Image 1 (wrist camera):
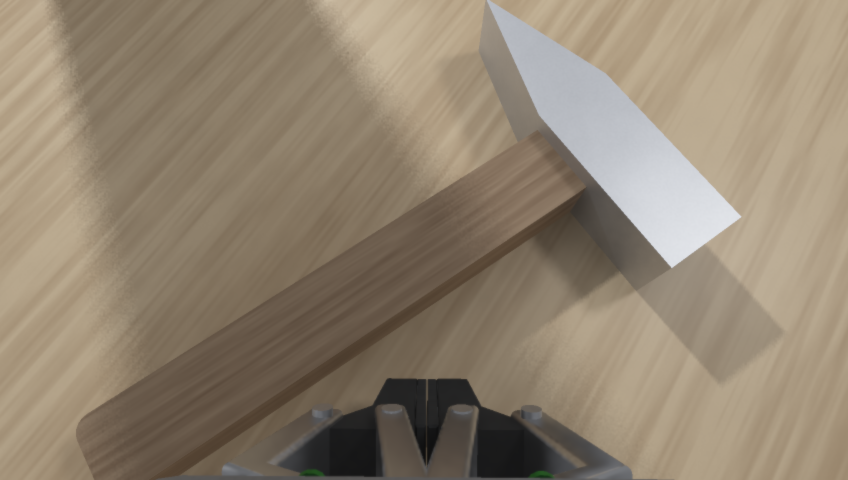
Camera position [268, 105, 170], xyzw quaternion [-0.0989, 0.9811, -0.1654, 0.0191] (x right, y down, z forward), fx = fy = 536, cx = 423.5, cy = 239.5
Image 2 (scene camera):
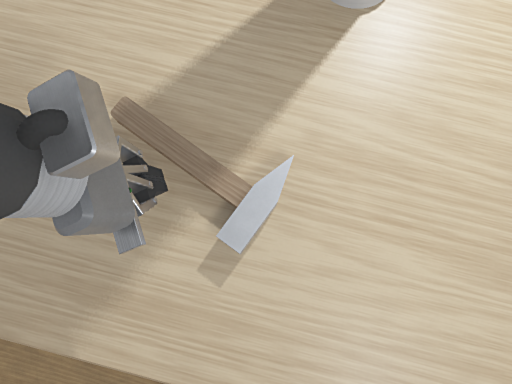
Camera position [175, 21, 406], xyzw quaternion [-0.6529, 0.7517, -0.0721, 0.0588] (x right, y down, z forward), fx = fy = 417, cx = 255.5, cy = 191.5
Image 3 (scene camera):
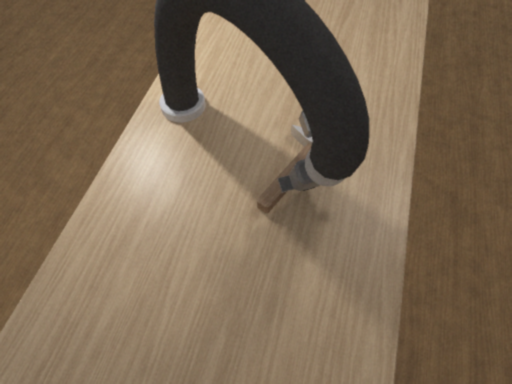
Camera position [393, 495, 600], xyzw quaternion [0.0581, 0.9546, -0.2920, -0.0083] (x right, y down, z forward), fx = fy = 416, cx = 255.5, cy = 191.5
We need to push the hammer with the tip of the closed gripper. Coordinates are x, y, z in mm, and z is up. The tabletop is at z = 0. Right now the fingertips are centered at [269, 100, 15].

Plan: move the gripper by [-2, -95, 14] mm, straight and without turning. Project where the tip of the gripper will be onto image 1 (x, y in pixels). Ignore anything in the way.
[495, 89]

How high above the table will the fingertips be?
29 mm

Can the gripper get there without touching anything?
No.
